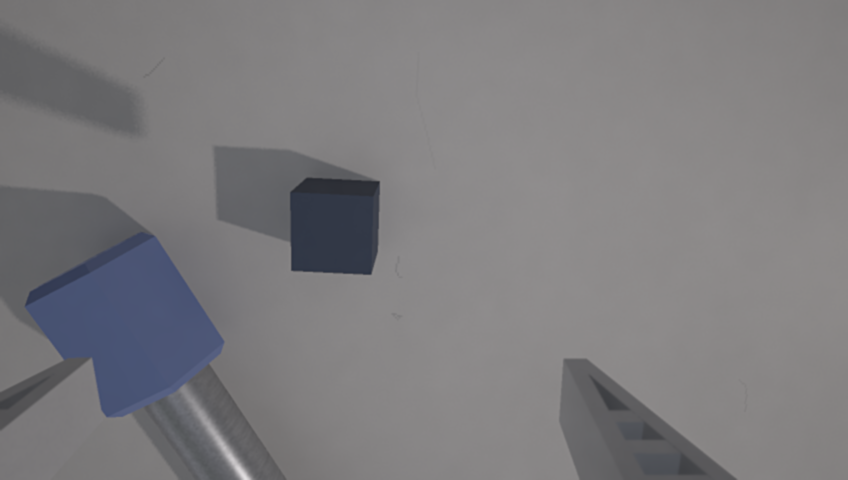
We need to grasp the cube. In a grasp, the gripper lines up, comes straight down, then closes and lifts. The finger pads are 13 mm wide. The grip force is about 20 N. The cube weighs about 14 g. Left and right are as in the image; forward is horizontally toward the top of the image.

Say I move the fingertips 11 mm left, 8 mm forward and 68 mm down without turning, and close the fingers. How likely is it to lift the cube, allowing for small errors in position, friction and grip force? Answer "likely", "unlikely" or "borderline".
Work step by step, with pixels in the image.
Open fingertips: (180, 244) and (474, 244)
Their height above the table: 30 mm
Way in: clear.
Between the pads: nothing. They close 6 mm short of it.
Answer: unlikely

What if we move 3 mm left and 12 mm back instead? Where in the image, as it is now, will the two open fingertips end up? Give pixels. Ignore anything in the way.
(90, 445) and (539, 447)

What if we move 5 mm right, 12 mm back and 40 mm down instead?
(206, 348) and (542, 349)

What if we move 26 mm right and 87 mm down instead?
(319, 251) and (582, 251)

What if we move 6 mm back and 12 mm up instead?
(64, 455) and (574, 456)

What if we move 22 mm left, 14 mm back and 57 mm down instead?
(137, 327) and (438, 328)
